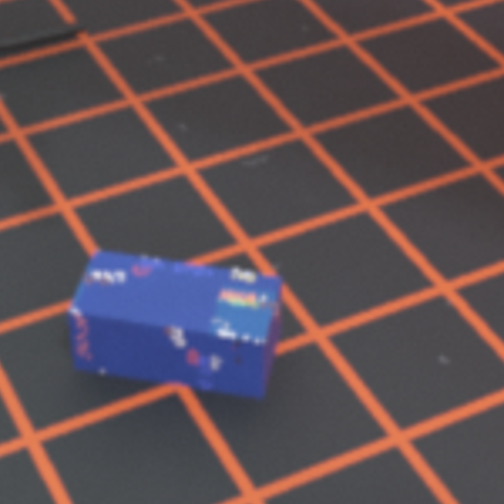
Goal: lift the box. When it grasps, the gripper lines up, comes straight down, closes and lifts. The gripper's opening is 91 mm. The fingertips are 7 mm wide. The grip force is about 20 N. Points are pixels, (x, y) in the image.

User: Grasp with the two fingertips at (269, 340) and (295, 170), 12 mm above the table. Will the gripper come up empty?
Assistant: Yes.
